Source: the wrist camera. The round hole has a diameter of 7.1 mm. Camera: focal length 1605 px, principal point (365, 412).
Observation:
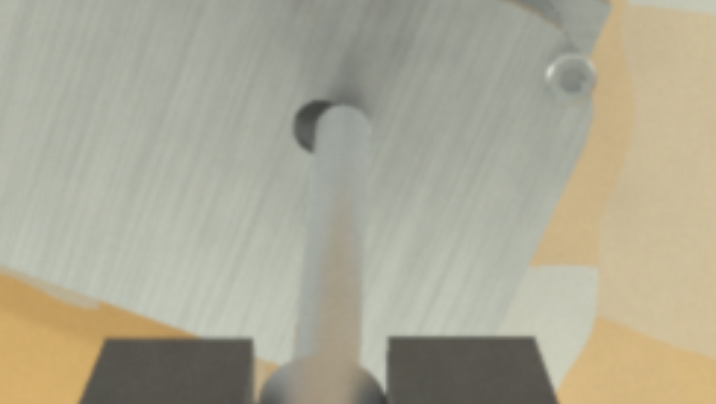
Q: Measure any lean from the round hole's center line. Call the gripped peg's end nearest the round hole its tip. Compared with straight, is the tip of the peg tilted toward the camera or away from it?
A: The tip is tilted 10° toward the camera.
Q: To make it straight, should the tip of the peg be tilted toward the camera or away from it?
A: The tip should be tilted 10° away from the camera.
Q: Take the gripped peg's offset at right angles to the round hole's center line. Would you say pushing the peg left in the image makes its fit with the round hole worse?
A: No
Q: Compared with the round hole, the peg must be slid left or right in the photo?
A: Left
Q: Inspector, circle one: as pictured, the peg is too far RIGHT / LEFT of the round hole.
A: Right
